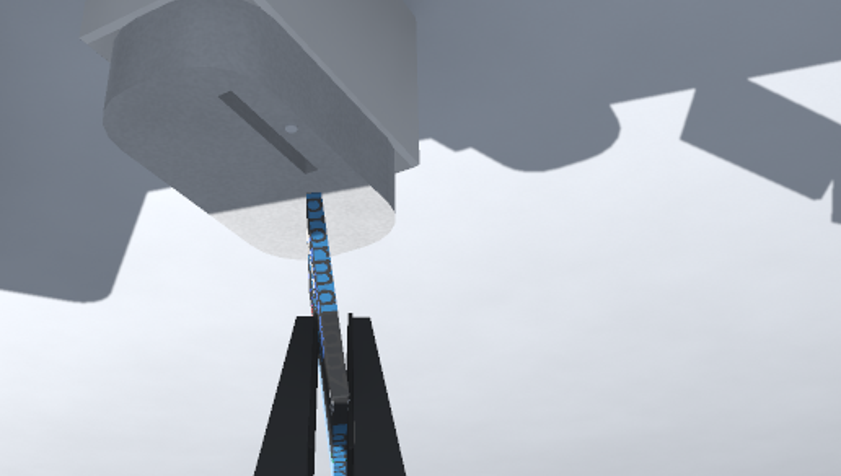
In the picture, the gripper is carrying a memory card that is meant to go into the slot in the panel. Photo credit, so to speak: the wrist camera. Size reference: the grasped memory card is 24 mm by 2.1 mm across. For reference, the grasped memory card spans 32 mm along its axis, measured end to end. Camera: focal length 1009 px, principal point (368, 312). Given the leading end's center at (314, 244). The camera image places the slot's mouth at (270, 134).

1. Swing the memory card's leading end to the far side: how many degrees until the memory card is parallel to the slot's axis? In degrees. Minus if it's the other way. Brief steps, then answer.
If it were straight, the memory card would be seen about 60° from end-on
It's seen about 53° from end-on
Its rear end leans 60 - 53 = 7° to the near side, so its leading end points to the far side
So: -7

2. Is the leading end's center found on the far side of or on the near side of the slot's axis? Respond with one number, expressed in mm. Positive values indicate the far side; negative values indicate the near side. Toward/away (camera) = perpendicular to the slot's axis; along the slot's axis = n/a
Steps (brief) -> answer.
Leading end at (314, 244), slot at (270, 134)
Gap along the axis ≈ 24.8 mm
Pushed straight in, it lands at (318, 108)
Its miss has a component of 29.0 px to the near side
Scale that way ≈ 3.81 px/mm
Offset = 29.0 / 3.81 = 7.6 mm
So: -7.6

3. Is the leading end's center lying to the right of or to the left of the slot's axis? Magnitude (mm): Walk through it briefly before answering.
Leading end at (314, 244), slot at (270, 134)
Gap along the axis ≈ 24.8 mm
Pushed straight in, it lands at (318, 108)
Its miss has a component of 47.0 px right
Scale that way ≈ 6.23 px/mm
Offset = 47.0 / 6.23 = 7.5 mm
So: 7.5 mm right

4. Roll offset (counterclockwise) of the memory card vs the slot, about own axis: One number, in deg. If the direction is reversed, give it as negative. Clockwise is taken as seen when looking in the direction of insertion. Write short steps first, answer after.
Across its leading end, its midline runs from (307, 244) to (321, 243)
Matched to the slot, that would run from (308, 247) to (320, 241)
So it's rolled about 33° clockwise
So: -33

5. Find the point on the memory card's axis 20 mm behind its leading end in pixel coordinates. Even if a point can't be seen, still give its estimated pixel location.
(329, 361)

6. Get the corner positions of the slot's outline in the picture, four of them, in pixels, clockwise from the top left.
(217, 96), (231, 90), (318, 169), (305, 174)

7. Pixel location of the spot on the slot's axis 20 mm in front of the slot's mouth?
(264, 240)

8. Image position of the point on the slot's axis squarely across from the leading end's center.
(263, 266)

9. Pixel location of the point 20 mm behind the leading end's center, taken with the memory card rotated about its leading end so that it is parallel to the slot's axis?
(310, 369)
